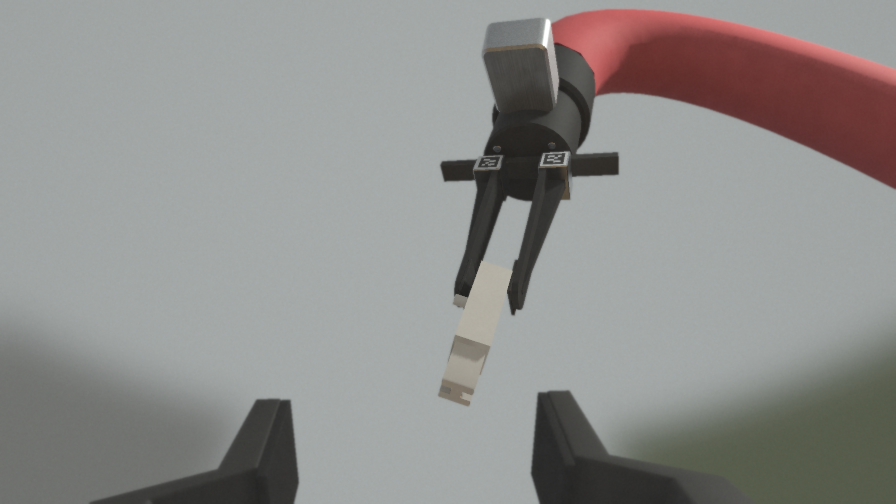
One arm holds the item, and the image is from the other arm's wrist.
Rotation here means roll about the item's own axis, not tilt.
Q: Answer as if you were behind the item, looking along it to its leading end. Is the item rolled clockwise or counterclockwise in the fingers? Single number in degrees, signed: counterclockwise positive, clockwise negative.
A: 21.5
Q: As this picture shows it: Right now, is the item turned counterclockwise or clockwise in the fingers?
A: Clockwise
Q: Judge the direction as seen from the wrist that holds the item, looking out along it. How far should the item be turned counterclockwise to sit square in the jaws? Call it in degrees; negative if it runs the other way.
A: -21.5
